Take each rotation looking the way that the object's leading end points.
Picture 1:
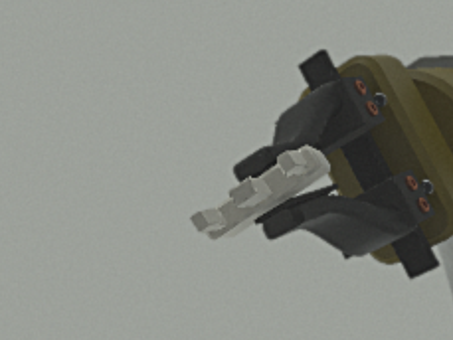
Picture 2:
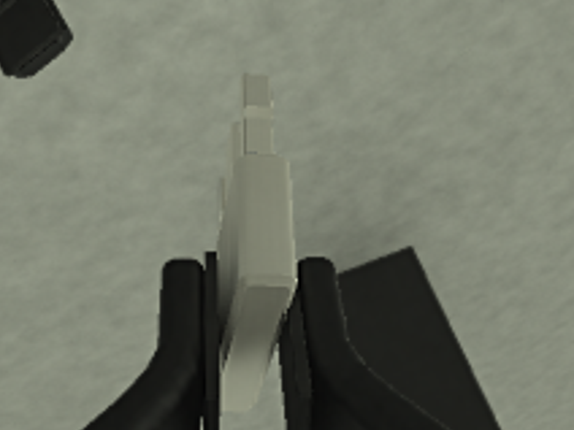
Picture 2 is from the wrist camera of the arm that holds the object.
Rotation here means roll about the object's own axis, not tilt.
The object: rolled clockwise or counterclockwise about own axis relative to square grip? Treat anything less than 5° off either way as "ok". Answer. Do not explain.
Clockwise

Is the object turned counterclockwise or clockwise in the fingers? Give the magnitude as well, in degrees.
Clockwise, 6°
